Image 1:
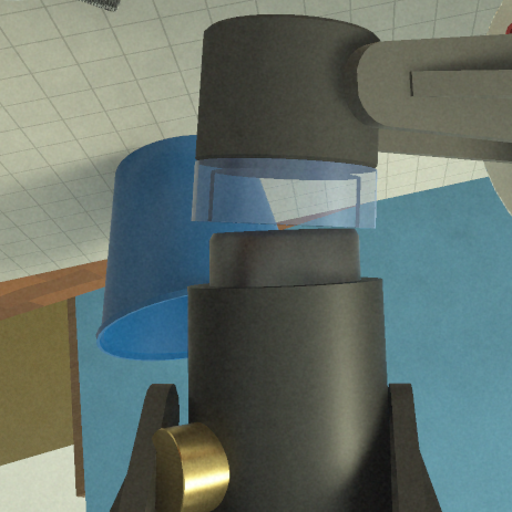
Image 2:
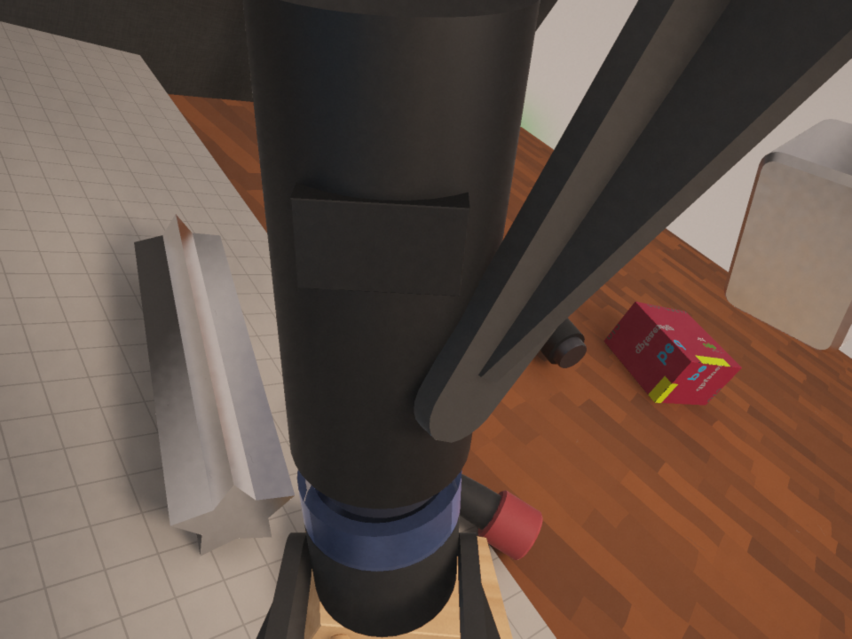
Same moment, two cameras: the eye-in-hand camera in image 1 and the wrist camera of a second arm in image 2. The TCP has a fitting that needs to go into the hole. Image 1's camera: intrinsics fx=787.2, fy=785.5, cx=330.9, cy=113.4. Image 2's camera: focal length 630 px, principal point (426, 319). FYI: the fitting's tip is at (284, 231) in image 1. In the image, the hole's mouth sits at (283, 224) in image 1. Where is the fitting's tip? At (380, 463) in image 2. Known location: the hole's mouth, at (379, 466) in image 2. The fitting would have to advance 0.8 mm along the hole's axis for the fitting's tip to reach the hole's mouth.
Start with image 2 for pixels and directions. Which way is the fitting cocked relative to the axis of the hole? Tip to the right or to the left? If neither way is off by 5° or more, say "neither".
neither

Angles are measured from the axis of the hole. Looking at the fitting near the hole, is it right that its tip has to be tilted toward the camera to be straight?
Yes

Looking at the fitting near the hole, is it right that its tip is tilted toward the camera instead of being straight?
No
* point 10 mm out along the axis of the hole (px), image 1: (279, 306)
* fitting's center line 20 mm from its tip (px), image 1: (288, 399)
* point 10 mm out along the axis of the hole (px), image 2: (376, 414)
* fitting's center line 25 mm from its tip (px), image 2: (384, 320)
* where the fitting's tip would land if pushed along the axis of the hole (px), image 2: (380, 467)
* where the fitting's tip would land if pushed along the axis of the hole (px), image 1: (284, 224)

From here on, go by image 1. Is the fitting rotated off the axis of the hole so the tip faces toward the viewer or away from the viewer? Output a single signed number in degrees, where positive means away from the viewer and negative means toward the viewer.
+1
